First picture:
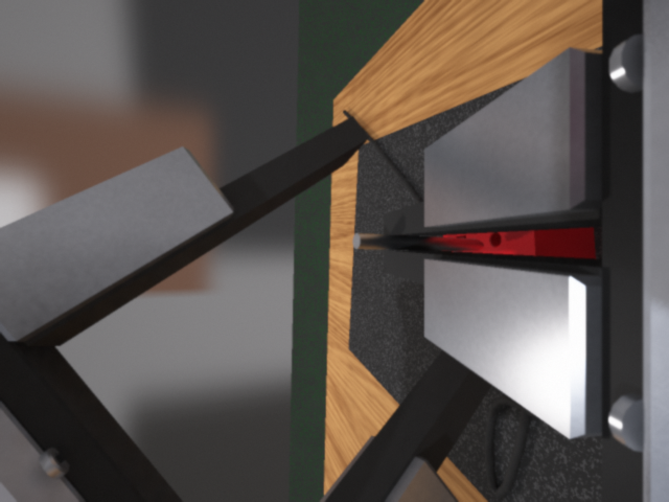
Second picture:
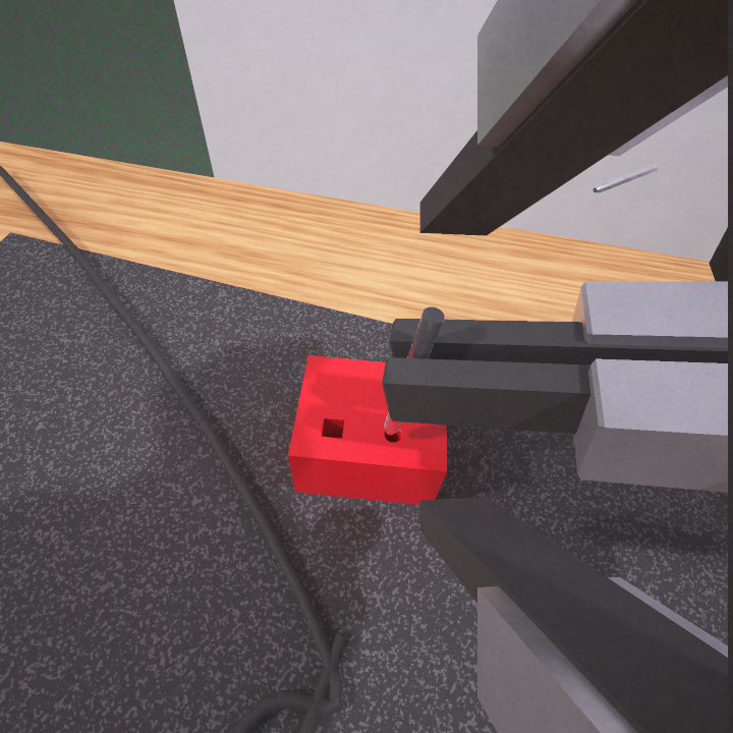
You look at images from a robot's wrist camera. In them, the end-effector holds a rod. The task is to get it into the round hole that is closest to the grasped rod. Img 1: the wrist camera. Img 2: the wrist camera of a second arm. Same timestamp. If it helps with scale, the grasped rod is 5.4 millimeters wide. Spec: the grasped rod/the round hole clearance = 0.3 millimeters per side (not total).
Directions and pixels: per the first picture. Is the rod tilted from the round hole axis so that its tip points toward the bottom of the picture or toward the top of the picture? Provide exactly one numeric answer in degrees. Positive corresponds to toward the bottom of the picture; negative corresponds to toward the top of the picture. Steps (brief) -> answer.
Tip at (480, 245)
50 mm back along its center line: (377, 241)
If it were straight, that would be at (370, 244)
The difference has a component of 2.4 px toward the top of the picture
At about 2.81 px/mm, that's 2.4 / 2.81 = 0.9 mm
Its rear end leans asin(0.9 / 50) = 1° that way, so its tip points toward the bottom of the picture
Answer: +1

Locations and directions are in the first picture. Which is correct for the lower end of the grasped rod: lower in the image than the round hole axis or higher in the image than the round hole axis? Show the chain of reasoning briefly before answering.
Tip at (480, 245), round hole at (495, 239)
Gap along the axis ≈ 6.4 mm
Pushed straight in, it lands at (492, 245)
Its miss has a component of 6.0 px toward the bottom of the picture
Scale that way ≈ 2.39 px/mm
Offset = 6.0 / 2.39 = 2.5 mm
Answer: Lower

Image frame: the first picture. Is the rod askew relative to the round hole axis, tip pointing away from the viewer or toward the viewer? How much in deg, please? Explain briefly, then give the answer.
If it were straight, the rod would be seen about 48° from end-on
It's seen about 42° from end-on
Its rear end leans 48 - 42 = 6° toward the viewer, so its tip points away from the viewer
Answer: Away, 6°

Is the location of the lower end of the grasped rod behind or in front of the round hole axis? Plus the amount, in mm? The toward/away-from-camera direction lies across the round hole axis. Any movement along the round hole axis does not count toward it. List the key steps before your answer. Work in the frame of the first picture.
The first picture: tip at (480, 245), round hole at (495, 239)
The second picture: tip at (390, 431), round hole at (393, 434)
Let g be the gap along the axis, d the offset away from the first picture's camera, and s the offset downward in the first picture
s ≈ 2.5 mm
In the first picture it looks 5.4 mm out along the axis: 0.72 g + 0.7 d - 0.01 s = 5.4
In the second picture it looks -1.2 mm across the axis (right is positive): -1.0 d + 0.02 s = -1.2
Solving: g = 6.3 mm, d = 1.2 mm
Answer: Behind, 1.2 mm
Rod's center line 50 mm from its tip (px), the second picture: (425, 336)
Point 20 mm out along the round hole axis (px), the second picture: (398, 404)
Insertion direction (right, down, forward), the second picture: [-0.05, 0.59, 0.81]
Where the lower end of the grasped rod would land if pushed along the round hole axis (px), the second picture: (388, 439)

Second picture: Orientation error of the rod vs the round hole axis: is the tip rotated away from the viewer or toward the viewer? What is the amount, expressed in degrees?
Toward, 1°

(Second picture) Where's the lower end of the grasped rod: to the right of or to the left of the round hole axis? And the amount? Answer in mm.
Left, 1.2 mm

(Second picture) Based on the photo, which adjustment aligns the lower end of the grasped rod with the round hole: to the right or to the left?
Right
